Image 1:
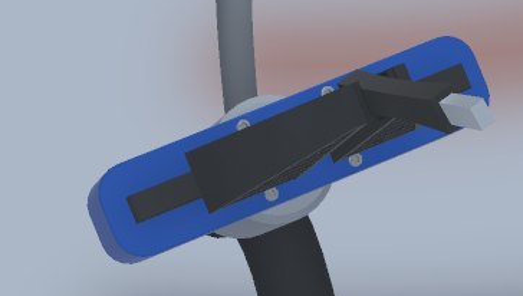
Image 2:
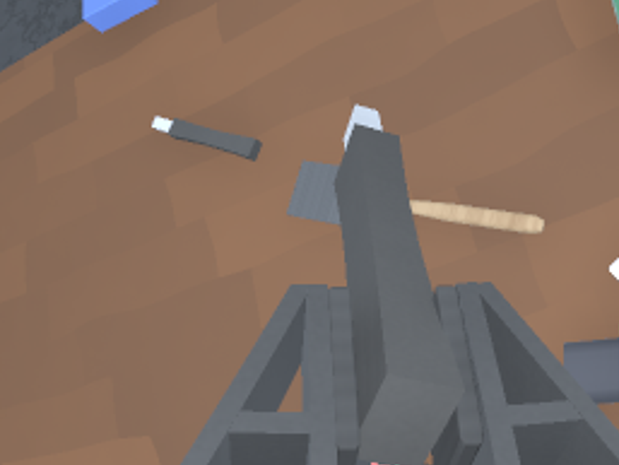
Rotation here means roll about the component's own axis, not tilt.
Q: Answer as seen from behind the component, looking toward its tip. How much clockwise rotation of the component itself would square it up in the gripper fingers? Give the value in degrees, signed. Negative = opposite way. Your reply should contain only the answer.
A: -15
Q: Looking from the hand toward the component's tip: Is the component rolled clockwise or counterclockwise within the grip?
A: Clockwise
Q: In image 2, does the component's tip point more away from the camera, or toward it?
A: Away
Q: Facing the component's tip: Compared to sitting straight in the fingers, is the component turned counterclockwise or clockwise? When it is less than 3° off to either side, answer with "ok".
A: Counterclockwise
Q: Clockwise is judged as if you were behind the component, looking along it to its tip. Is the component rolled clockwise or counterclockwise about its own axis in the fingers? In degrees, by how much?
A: Clockwise, 15°
